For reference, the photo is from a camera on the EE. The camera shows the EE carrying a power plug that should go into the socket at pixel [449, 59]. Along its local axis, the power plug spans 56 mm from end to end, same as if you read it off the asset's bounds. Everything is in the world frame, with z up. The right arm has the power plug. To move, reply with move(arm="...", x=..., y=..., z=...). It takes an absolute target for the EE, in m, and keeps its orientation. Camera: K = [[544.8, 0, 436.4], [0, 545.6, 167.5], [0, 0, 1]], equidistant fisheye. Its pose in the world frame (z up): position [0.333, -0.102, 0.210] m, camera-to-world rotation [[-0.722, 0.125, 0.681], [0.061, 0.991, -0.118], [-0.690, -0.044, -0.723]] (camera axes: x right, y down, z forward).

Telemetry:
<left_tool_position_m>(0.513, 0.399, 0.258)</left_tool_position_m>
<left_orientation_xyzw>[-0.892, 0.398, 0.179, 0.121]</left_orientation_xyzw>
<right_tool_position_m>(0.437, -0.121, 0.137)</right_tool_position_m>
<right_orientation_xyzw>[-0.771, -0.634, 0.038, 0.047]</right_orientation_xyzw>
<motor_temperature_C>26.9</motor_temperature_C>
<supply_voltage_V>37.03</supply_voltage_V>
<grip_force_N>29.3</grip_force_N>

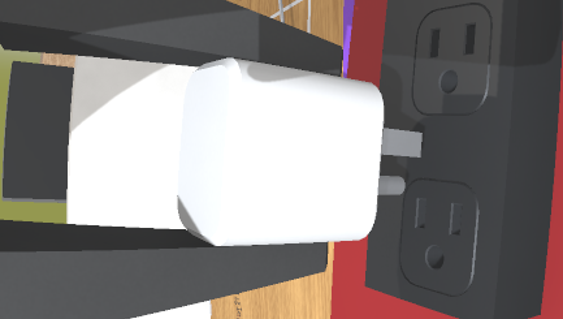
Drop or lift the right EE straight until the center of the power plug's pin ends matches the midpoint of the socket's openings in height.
move(arm="right", x=0.437, y=-0.121, z=0.131)

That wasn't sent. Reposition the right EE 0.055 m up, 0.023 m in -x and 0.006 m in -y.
move(arm="right", x=0.414, y=-0.127, z=0.192)

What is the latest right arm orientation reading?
[-0.771, -0.634, 0.038, 0.047]
